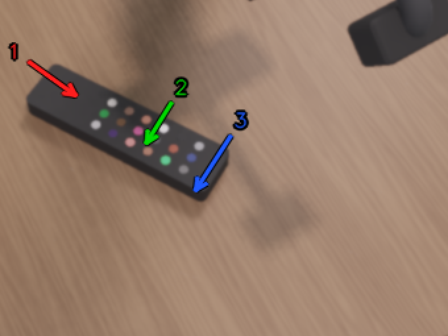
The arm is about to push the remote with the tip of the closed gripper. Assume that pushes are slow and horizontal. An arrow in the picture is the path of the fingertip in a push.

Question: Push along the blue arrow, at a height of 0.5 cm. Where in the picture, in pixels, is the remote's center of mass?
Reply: (126, 130)

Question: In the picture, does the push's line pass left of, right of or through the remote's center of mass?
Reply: Right of it

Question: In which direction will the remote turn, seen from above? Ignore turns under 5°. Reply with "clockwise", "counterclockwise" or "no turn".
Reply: clockwise
